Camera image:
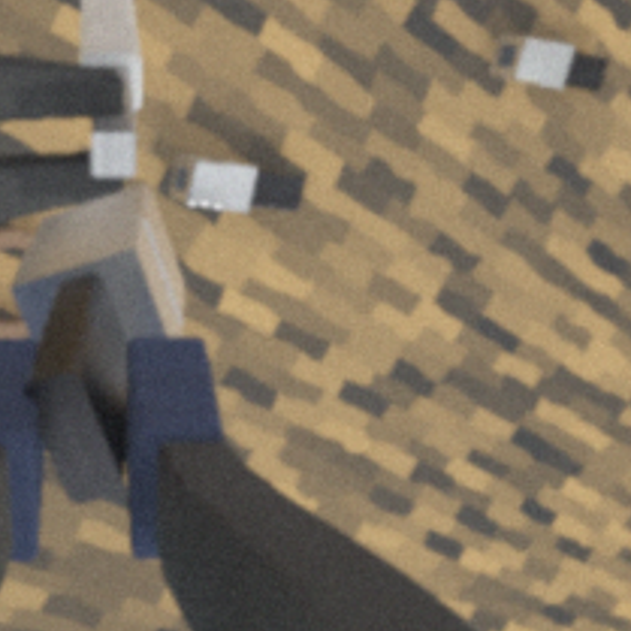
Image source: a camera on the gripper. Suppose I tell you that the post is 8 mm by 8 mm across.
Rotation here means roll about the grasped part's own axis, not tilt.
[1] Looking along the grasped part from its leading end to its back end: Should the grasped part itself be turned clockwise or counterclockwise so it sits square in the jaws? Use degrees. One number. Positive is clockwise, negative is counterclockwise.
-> -20
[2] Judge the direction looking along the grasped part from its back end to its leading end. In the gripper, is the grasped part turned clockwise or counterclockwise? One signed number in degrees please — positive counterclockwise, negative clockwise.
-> 20
